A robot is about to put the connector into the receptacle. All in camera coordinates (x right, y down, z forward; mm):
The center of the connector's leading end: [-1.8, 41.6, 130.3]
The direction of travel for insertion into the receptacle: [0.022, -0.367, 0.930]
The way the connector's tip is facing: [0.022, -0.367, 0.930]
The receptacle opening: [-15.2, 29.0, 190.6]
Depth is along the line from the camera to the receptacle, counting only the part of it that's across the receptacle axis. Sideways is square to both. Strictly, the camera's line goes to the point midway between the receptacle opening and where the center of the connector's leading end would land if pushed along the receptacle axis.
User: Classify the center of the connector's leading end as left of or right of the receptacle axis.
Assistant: Right
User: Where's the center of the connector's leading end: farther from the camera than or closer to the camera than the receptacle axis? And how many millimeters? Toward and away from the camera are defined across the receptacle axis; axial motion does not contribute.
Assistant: Closer, 12.1 mm
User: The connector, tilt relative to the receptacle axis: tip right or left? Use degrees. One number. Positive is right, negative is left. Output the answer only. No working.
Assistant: 0.0
